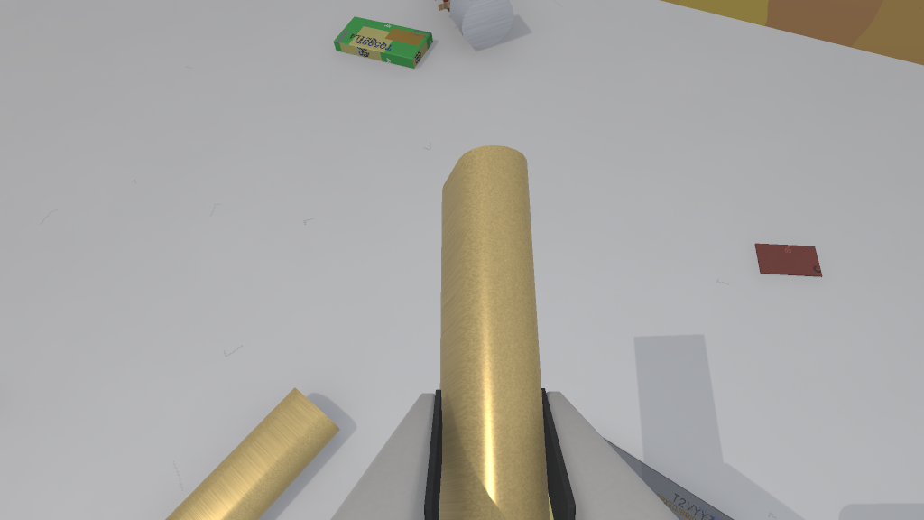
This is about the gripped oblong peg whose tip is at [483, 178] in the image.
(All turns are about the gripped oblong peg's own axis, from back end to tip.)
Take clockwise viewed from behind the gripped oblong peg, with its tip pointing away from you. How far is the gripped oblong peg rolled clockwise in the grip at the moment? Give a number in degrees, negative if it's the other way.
20
